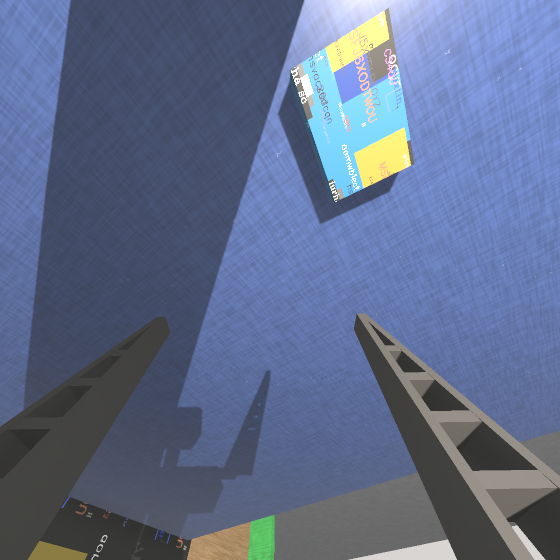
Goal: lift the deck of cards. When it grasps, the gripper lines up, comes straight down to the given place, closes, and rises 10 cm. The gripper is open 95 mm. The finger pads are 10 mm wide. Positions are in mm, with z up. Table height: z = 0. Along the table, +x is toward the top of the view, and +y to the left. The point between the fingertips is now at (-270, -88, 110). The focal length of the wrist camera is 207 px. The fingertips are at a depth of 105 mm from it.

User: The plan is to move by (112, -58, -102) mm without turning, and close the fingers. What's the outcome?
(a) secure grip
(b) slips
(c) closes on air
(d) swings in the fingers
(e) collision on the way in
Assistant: a
